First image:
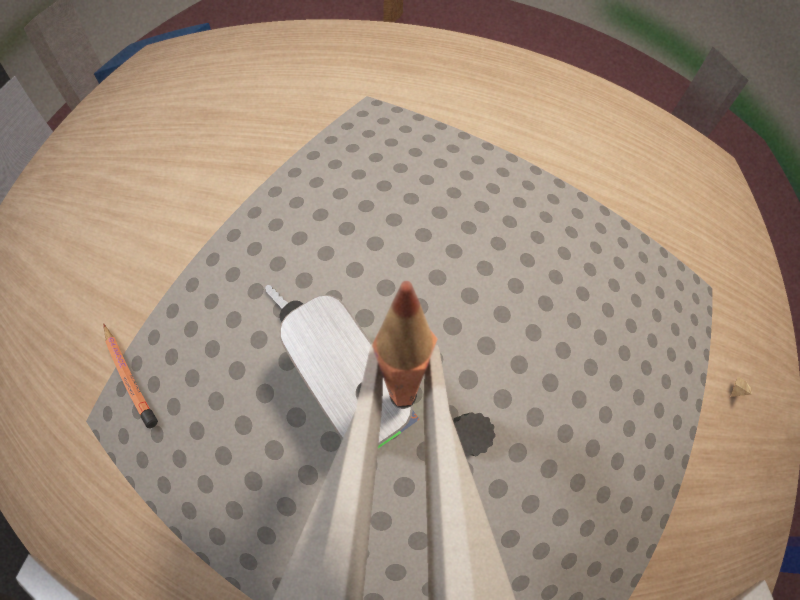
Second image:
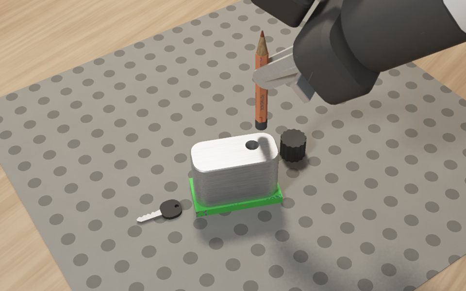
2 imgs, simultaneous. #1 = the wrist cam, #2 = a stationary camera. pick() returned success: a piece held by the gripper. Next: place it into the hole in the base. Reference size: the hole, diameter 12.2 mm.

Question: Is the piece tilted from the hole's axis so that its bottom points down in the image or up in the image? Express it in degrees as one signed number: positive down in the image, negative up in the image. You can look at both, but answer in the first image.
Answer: -1

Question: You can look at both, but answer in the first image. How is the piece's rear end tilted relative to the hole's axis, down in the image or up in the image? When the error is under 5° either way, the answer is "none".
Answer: none

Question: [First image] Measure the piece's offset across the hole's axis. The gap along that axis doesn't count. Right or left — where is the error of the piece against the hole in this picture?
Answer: Right

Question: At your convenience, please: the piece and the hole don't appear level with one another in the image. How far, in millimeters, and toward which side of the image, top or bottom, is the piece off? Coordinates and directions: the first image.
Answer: Toward the bottom, 2.4 mm

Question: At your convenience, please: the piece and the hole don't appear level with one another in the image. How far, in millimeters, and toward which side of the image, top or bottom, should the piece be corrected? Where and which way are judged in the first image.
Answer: Toward the top, 2.4 mm
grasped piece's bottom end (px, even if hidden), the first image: [403, 396]
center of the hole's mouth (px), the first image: [369, 393]
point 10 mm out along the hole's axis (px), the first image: [367, 390]
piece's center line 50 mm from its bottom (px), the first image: [403, 377]
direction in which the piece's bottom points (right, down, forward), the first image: [0.01, 0.39, 0.92]
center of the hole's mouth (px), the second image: [252, 145]
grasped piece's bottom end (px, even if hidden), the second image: [261, 126]
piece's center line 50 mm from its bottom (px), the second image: [261, 85]
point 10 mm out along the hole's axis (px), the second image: [252, 137]
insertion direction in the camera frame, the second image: [0.02, 0.69, 0.73]
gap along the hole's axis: 10.1 mm
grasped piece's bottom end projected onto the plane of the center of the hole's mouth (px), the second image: [261, 134]
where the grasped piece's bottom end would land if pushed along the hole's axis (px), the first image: [402, 398]

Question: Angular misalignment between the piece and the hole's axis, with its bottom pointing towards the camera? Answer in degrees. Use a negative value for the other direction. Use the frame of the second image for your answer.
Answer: -2

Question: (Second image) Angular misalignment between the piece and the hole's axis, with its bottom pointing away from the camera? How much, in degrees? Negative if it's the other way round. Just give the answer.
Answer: 2
